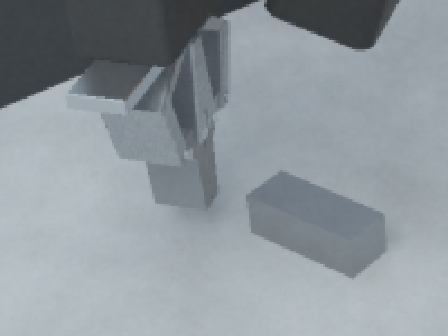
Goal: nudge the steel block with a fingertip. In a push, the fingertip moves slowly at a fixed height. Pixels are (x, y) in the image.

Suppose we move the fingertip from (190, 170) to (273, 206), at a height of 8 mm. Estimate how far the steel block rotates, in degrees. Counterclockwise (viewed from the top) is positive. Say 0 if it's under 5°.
0
